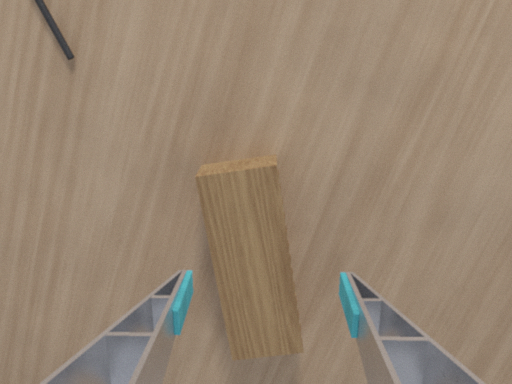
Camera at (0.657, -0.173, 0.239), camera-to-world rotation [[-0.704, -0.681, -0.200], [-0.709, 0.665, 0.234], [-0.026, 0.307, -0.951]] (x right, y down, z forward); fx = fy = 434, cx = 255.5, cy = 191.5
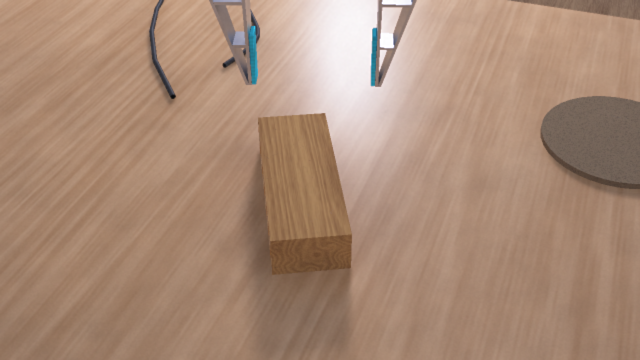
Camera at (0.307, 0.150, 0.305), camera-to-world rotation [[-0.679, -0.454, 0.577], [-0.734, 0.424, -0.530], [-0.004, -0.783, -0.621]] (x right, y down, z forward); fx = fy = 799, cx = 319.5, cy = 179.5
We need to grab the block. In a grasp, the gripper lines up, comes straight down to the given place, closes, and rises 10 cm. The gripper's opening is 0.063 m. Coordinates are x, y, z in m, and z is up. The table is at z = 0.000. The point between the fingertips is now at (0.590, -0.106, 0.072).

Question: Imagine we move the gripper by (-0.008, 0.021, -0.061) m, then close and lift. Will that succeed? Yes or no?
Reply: Yes

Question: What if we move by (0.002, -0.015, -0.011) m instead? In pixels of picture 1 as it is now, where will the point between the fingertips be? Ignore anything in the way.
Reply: (287, 246)

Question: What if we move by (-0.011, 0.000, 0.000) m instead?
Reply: (282, 297)

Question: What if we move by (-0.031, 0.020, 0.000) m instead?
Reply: (282, 353)

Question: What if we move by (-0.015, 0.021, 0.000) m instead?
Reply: (256, 331)

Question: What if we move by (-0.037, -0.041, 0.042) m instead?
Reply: (429, 340)

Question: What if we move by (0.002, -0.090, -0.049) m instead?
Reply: (394, 115)

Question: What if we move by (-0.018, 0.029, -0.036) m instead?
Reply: (250, 303)

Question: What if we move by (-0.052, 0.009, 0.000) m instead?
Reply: (330, 365)
